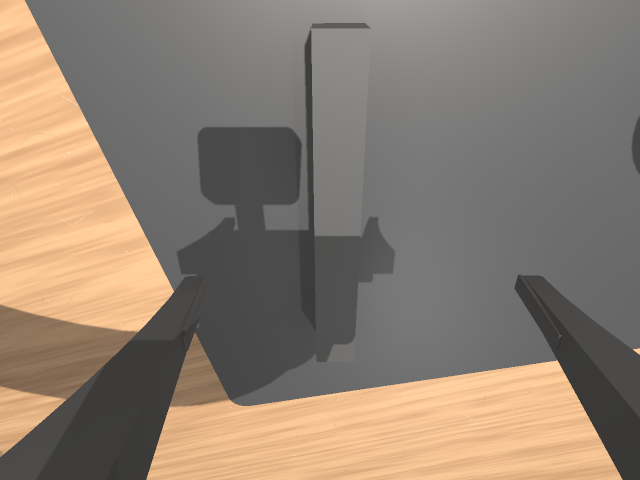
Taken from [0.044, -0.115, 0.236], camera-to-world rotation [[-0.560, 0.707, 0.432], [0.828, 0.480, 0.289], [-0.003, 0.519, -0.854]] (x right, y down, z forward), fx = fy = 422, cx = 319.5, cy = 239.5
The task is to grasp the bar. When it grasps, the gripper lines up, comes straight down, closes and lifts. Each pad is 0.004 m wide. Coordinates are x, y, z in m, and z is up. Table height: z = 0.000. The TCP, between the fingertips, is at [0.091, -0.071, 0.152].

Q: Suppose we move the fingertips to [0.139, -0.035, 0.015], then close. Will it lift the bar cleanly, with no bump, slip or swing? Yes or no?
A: Yes

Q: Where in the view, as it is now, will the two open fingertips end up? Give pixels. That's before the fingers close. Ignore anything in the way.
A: [278, 223] and [405, 223]

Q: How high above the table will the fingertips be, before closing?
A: 0.015 m
